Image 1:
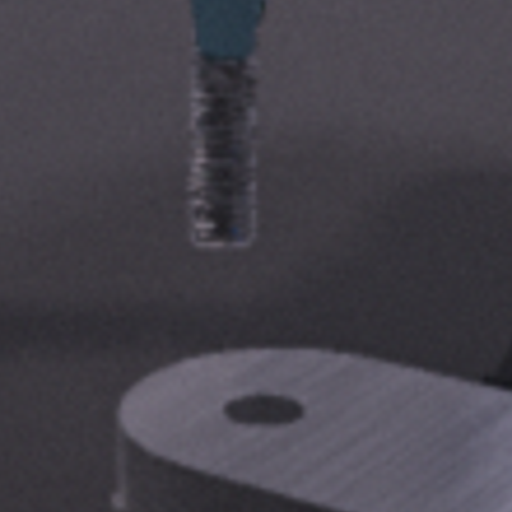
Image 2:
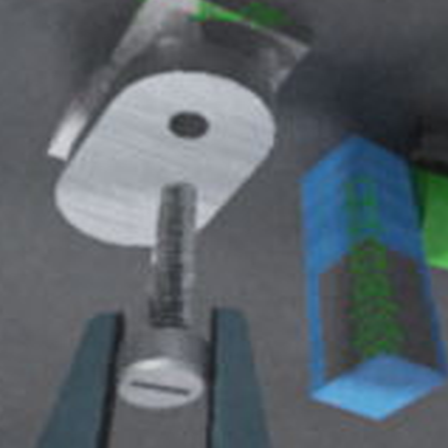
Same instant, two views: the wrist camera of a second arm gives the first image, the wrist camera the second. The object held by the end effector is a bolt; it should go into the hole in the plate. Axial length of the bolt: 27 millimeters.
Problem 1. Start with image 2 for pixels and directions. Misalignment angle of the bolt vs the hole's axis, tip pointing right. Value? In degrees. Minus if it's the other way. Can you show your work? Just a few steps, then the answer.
Tip at (179, 192)
20 mm back along its center line: (166, 329)
If it were straight, that would be at (161, 329)
The difference has a component of 5.4 px right
At about 7.78 px/mm, that's 5.4 / 7.78 = 0.7 mm
Its tail end leans asin(0.7 / 20) = 2° that way, so its tip points left
So: -2
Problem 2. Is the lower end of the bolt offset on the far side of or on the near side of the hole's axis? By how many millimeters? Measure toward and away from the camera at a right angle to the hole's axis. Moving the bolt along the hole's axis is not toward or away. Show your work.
Image 2: tip at (179, 192), hole at (188, 125)
Image 1: tip at (222, 240), hole at (263, 410)
Let g be the gap along the axis, d the offset away from image 2's camera, and s the offset to the right in image 2
s ≈ -0.2 mm
In image 2 it looks 9.9 mm out along the axis: 0.77 g + 0.64 d = 9.9
In image 1 it looks -3.9 mm across the axis (right is positive): 0.99 d + 0.17 s = -3.9
Solving: g = 16.1 mm, d = -3.9 mm
So: near side, 3.9 mm
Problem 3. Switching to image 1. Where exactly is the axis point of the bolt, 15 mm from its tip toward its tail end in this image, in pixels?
(224, 74)
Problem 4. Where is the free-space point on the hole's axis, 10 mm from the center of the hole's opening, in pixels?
(265, 307)
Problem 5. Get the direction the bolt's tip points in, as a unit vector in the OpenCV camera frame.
[0.02, 0.93, 0.37]
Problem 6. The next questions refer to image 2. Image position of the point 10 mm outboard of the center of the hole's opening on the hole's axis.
(182, 173)
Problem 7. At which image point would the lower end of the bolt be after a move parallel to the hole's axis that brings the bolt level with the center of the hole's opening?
(189, 110)
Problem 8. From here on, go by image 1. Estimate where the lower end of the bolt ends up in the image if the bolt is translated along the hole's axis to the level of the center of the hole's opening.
(221, 407)
